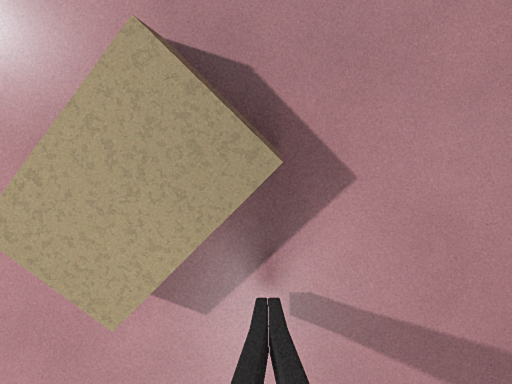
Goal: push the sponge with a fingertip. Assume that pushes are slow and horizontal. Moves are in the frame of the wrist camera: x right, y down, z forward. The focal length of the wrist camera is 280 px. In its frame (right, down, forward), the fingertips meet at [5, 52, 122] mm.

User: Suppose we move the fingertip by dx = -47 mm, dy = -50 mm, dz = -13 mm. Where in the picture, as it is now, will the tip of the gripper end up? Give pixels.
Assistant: [148, 196]

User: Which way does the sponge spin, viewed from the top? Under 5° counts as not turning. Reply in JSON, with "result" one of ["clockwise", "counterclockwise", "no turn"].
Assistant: {"result": "no turn"}
